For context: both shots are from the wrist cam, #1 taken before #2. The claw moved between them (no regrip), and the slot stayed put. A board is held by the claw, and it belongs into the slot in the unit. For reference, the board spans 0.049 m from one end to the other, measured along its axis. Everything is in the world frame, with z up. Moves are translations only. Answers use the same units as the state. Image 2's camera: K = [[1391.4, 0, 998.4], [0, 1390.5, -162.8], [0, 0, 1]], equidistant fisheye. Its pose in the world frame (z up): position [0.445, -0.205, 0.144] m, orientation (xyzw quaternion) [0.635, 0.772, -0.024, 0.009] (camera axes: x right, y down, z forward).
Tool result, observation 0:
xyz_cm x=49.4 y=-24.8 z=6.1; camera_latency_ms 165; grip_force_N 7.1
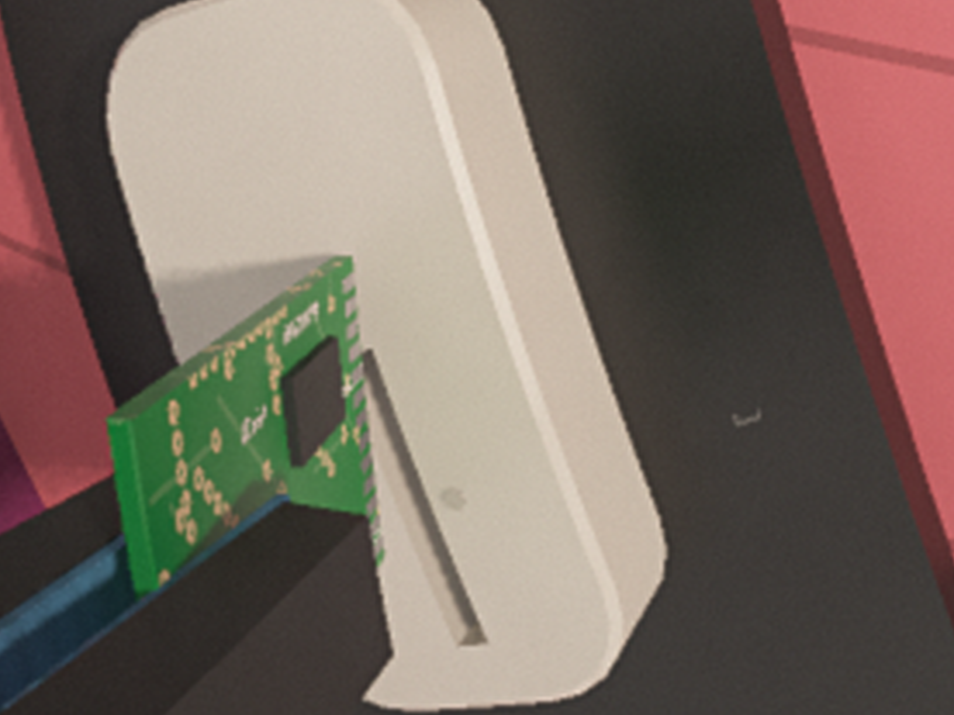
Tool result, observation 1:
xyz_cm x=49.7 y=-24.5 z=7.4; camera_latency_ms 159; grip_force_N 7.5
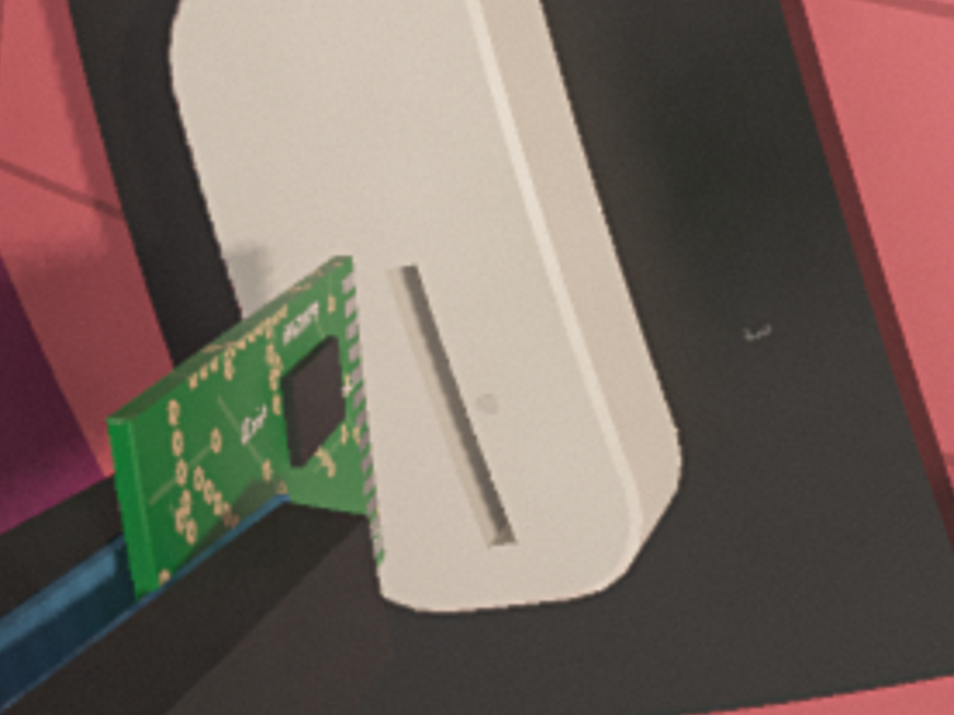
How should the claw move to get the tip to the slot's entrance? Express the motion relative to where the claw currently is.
x=0.5 y=0.2 z=-1.6
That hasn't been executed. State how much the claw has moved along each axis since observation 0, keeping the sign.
x=0.3 y=0.3 z=1.3
